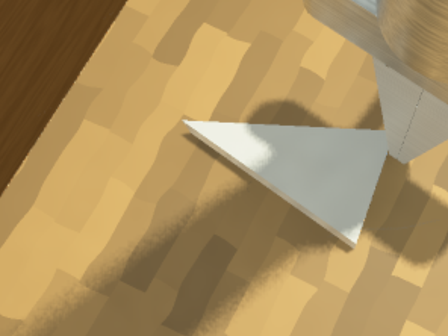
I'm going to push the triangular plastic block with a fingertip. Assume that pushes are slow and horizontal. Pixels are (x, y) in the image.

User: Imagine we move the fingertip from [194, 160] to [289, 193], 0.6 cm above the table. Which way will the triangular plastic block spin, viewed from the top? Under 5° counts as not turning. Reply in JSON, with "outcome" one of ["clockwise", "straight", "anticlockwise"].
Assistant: {"outcome": "straight"}
